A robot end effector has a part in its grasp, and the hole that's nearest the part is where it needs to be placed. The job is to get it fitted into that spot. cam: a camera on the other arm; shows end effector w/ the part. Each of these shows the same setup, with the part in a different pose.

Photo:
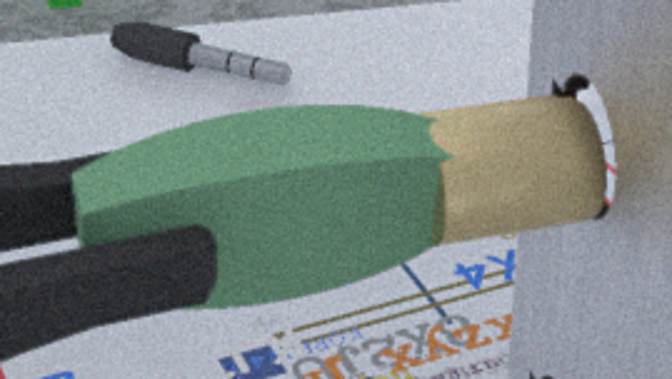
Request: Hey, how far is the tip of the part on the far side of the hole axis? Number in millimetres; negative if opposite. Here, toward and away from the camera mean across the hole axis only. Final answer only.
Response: 1.3
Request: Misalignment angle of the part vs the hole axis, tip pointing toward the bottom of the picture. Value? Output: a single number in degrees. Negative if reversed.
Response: 0
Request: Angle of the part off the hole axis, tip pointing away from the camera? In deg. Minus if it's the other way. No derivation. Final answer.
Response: 0
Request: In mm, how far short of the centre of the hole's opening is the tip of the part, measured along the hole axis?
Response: 0.2 mm

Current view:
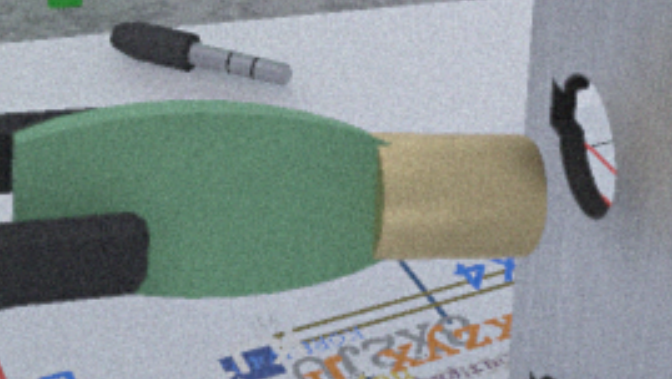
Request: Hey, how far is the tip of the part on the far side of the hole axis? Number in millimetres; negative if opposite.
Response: 5.6
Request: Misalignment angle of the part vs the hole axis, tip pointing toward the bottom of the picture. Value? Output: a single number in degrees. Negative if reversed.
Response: 8
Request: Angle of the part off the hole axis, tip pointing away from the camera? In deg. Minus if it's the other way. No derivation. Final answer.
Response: 2
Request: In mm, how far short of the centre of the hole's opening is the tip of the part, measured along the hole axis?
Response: 9.2 mm

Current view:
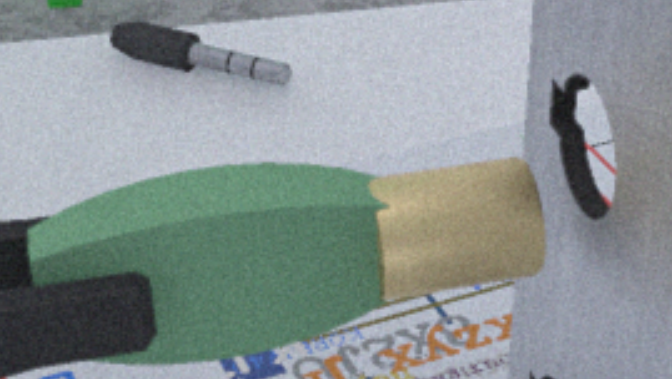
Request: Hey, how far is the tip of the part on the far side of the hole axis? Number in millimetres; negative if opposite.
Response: 12.4
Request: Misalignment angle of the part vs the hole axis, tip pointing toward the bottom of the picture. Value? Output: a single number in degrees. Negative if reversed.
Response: 1
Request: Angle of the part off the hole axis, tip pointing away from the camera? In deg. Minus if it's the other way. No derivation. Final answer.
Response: -5
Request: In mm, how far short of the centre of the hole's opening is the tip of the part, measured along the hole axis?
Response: 6.8 mm

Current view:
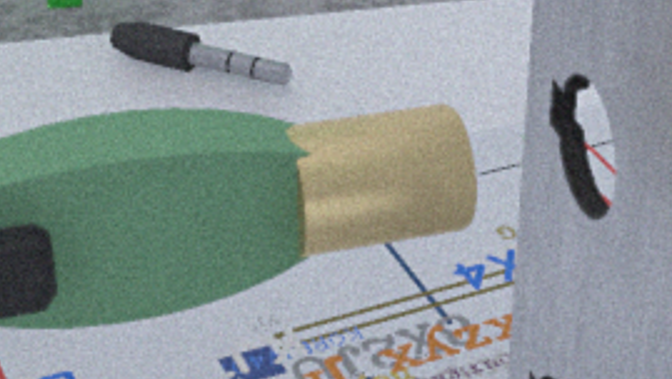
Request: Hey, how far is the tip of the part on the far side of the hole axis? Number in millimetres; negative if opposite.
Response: 0.0
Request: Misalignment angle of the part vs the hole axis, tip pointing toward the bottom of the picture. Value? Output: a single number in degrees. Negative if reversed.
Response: 0
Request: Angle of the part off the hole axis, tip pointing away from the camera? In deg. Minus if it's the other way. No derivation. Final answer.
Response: 0
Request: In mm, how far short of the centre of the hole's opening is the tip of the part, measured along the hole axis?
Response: 21.5 mm

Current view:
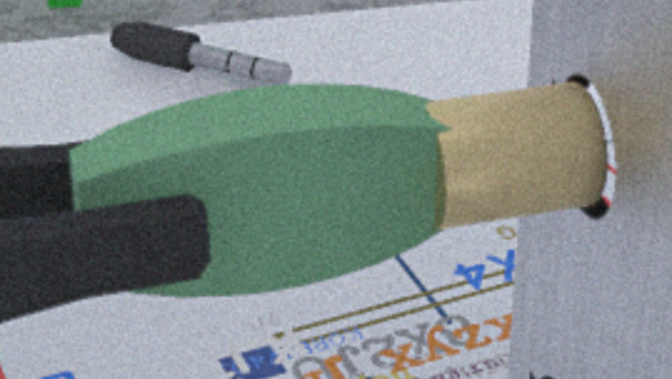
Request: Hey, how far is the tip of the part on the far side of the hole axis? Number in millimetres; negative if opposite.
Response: -0.3
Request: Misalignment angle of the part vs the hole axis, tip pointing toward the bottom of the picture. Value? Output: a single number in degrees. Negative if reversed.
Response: 0
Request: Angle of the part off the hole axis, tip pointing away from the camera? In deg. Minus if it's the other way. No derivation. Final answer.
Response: 0
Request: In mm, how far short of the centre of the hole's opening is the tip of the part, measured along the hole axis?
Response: 0.2 mm

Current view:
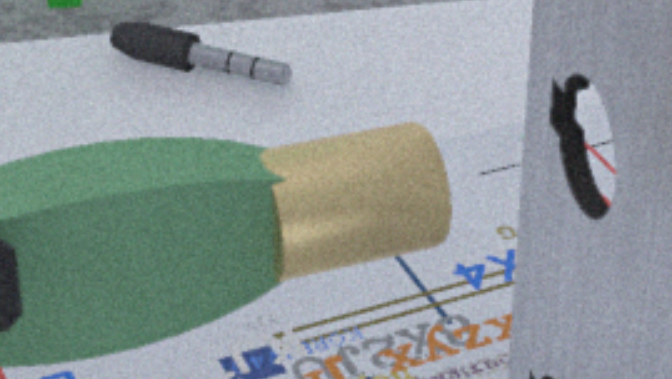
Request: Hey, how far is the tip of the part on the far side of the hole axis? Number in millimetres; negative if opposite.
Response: 1.5
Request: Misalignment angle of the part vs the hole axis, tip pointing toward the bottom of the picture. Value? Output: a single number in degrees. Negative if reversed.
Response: -2
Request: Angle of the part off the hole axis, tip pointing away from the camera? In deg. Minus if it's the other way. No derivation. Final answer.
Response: 3
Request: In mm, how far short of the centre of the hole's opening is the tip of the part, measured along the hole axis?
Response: 26.0 mm

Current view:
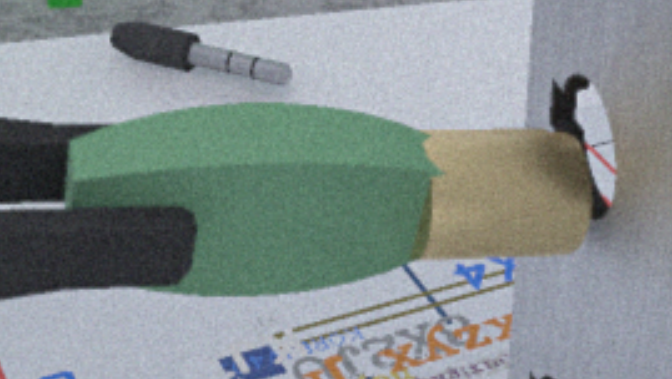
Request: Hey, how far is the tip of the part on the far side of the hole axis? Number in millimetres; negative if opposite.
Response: 6.1
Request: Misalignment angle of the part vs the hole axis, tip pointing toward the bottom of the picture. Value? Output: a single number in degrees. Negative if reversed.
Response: 7
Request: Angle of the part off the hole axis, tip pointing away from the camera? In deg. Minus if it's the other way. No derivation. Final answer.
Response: 2
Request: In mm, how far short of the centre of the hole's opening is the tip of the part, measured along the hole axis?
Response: 1.8 mm
